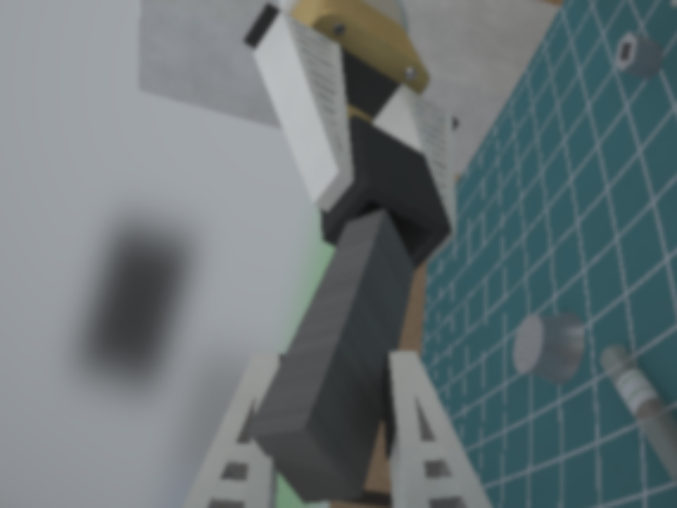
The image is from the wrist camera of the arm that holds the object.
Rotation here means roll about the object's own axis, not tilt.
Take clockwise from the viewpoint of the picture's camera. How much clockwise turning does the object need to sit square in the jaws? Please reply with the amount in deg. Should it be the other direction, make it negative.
27
